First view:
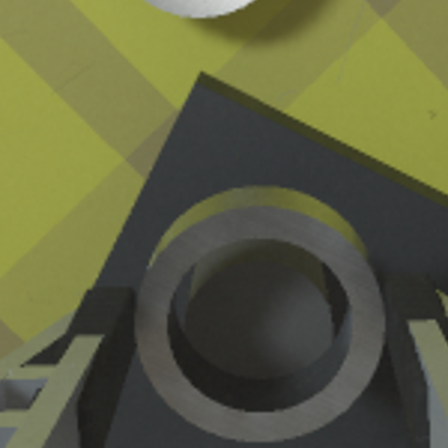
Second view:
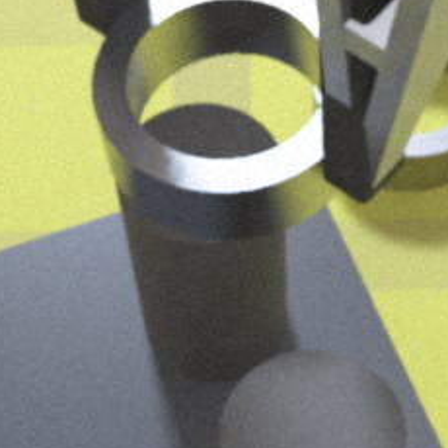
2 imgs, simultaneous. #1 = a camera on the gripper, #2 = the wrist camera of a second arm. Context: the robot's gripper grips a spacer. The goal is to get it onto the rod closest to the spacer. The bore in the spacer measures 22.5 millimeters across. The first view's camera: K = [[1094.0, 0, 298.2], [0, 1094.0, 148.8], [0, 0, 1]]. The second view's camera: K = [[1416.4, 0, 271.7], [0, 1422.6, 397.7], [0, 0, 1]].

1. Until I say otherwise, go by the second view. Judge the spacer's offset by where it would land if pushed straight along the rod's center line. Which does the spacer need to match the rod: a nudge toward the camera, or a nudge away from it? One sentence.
It needs a nudge toward the camera.
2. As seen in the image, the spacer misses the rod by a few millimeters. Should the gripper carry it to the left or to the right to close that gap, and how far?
To the left, 4.5 mm
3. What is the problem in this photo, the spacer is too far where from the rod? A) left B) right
B
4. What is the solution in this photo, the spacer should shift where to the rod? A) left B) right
A
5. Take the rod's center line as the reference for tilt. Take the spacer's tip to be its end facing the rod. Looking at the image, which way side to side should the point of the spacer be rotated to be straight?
Left
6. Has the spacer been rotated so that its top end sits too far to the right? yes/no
no
